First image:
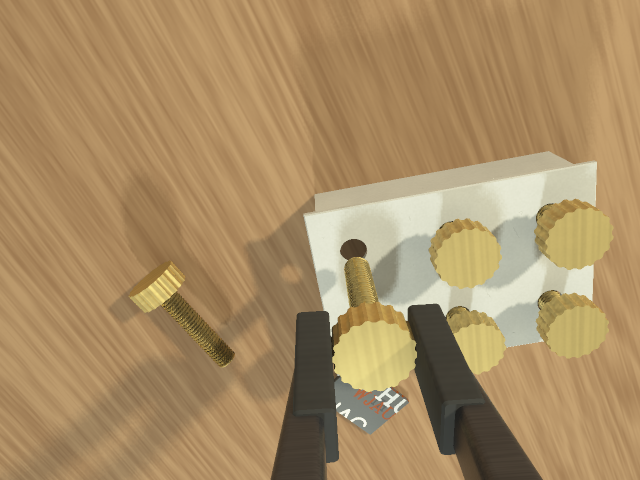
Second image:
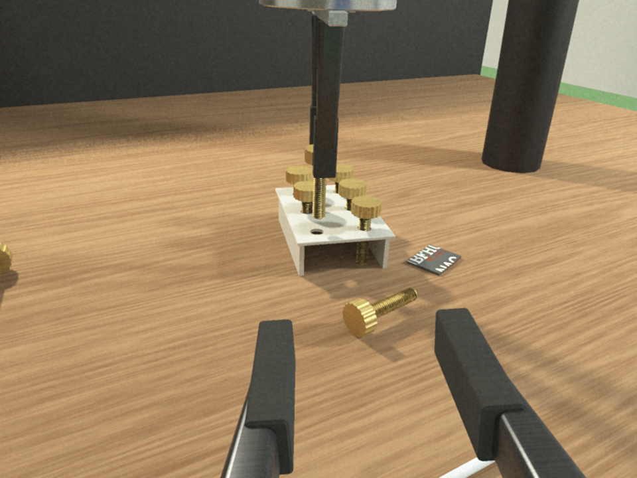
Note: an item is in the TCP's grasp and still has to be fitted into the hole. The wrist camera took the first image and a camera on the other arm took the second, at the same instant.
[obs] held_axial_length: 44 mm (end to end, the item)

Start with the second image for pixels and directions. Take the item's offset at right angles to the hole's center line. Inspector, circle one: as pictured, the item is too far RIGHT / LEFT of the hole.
Right
